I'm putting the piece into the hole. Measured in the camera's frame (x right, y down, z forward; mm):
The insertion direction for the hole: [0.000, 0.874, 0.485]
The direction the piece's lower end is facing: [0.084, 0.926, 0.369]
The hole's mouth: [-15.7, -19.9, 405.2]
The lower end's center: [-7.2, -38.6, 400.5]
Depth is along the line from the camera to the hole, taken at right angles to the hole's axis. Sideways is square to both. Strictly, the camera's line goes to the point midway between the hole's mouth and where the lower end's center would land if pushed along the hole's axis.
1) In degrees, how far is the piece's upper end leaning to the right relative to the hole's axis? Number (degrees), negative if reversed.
-5
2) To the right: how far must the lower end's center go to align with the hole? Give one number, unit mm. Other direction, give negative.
-8.6
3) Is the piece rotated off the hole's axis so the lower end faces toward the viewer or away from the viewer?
toward
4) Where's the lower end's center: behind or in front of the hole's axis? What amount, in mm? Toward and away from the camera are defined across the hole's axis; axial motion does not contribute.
behind, 4.7 mm
